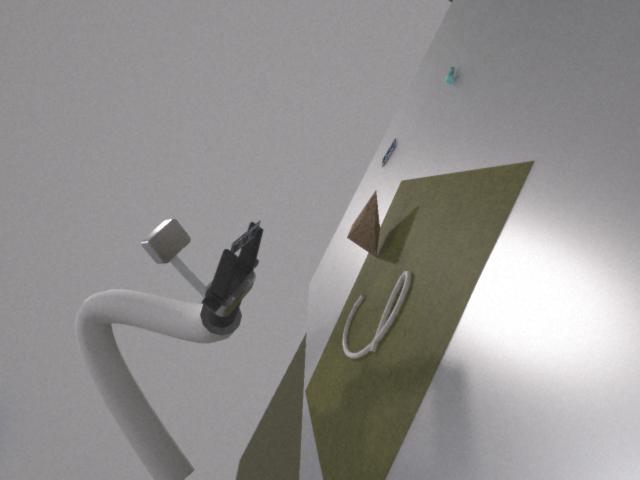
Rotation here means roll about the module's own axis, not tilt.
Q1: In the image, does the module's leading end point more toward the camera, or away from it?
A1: Toward
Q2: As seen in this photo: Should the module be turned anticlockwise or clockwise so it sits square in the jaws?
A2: Anticlockwise
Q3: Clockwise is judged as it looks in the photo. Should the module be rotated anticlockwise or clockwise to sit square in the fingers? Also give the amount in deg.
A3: Anticlockwise, 7°
